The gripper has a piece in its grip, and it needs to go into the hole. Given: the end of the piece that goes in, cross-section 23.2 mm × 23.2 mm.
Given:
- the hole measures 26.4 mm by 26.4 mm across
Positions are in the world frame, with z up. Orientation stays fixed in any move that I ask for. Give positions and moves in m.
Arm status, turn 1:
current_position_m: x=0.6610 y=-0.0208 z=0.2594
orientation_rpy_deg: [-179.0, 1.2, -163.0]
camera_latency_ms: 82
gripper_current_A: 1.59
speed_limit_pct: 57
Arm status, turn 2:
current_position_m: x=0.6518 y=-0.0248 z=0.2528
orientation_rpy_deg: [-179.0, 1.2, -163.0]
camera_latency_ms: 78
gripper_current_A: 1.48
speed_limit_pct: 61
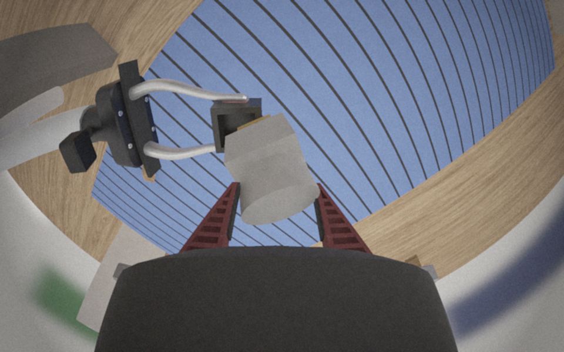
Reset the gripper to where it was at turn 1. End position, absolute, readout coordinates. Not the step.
x=0.6610 y=-0.0208 z=0.2594
